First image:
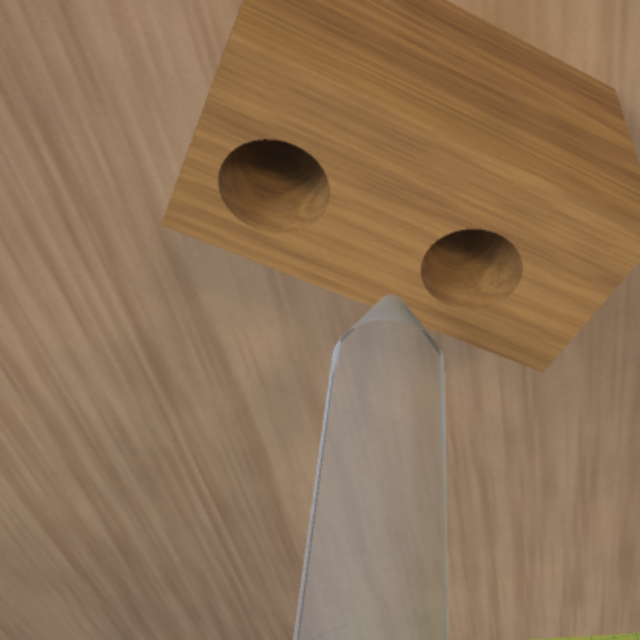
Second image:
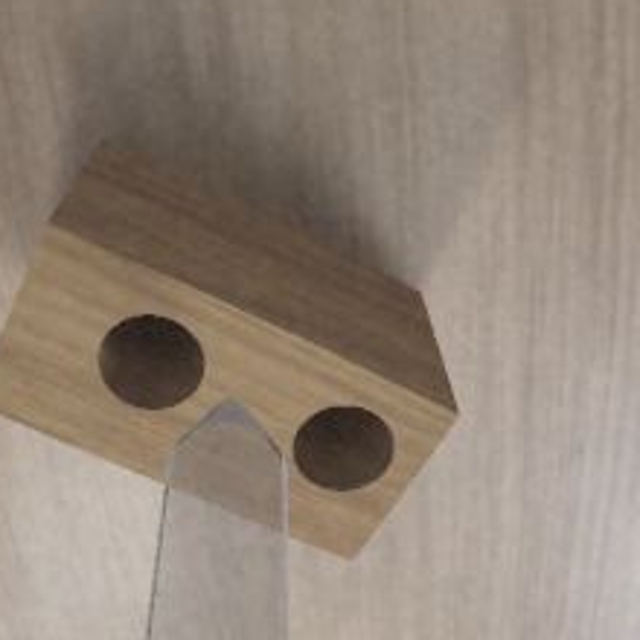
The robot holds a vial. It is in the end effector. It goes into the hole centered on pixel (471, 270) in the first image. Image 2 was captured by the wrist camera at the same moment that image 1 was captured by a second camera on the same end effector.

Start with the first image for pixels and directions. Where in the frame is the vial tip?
[391, 305]
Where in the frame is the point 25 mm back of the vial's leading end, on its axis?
[385, 409]
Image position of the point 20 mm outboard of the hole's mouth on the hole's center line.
[476, 350]
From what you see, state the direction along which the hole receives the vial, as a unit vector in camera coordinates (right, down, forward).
[-0.01, -0.70, 0.71]
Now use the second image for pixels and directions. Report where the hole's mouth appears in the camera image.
[151, 363]
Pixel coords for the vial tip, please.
[230, 408]
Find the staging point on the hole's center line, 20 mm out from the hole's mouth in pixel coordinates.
[135, 428]
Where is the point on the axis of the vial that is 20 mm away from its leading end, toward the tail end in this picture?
[225, 493]
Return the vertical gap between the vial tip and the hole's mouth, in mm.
11.2 mm
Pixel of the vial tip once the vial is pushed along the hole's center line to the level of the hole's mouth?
[233, 372]
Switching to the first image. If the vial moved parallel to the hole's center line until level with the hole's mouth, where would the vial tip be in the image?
[393, 262]
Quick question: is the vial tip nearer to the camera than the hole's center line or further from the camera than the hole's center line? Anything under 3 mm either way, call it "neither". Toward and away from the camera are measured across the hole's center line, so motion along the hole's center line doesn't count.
neither
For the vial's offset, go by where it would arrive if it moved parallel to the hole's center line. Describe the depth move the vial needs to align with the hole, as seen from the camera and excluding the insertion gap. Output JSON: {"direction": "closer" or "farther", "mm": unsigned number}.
{"direction": "farther", "mm": 1.9}
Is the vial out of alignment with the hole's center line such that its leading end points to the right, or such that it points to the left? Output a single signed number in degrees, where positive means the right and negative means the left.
0
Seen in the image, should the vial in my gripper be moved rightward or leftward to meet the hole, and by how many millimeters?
Rightward, 13.5 mm
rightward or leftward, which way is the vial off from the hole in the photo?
leftward
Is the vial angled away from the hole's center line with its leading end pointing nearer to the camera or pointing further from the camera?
further
